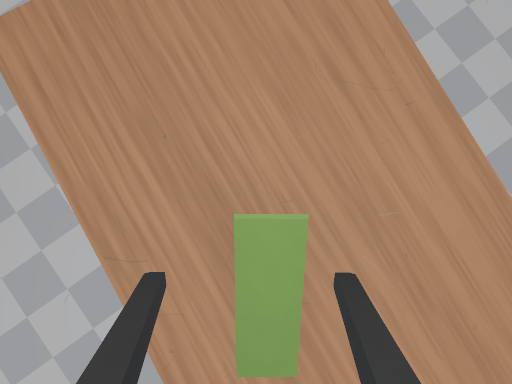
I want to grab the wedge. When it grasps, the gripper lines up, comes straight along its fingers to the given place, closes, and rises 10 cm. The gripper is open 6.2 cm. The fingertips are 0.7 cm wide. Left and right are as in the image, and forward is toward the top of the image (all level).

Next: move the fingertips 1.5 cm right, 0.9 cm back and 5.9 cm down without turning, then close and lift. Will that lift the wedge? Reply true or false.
true

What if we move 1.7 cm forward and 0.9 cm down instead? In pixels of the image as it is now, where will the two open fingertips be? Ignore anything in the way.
(171, 232) and (328, 233)

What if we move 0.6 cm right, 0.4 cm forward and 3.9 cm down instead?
(197, 257) and (327, 258)

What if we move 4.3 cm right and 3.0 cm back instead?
(284, 361) and (454, 361)

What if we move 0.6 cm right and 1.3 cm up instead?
(175, 284) and (361, 284)

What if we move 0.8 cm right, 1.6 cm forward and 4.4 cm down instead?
(203, 231) and (329, 232)

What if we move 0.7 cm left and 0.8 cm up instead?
(140, 281) and (319, 282)

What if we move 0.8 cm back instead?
(165, 301) and (334, 302)
